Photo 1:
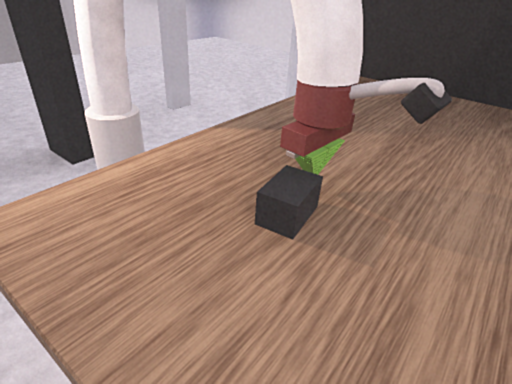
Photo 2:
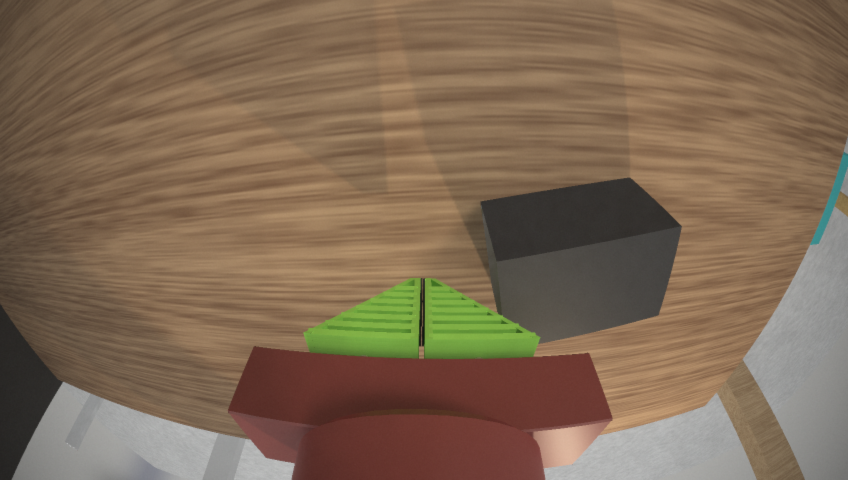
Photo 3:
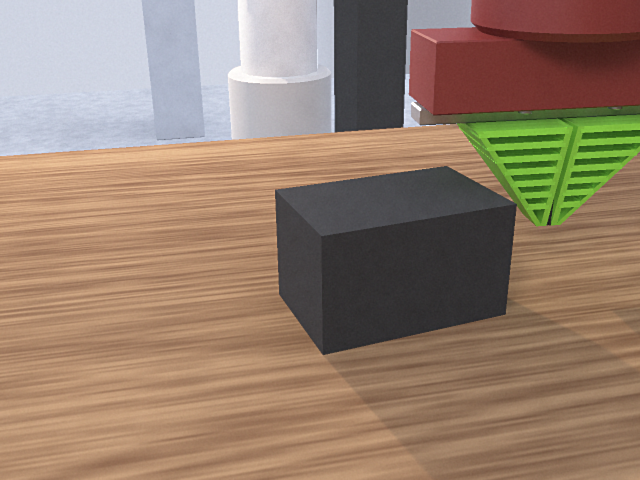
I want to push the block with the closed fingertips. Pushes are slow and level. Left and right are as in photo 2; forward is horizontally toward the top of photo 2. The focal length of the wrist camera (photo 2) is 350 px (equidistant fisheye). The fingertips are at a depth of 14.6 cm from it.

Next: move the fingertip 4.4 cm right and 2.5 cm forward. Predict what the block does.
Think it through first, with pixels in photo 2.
The push goes from (422, 289) to (536, 240).
In photo 2, it goes mostly right.
The center of mass is at (575, 259). Projected to the push's height, it's at (577, 263).
The push's line passes above the center of mass.
Pushing right, above the center of mass, turns it clockwise.
Answer: It slides, and turns clockwise by about 20° (seen from above).

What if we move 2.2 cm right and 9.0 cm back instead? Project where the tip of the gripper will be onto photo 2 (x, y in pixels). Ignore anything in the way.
(459, 399)

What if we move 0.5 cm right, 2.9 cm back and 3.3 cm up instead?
(433, 393)

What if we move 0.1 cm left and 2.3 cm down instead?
(421, 257)

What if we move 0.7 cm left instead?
(406, 289)

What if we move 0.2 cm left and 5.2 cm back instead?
(419, 363)

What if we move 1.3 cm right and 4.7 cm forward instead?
(459, 186)
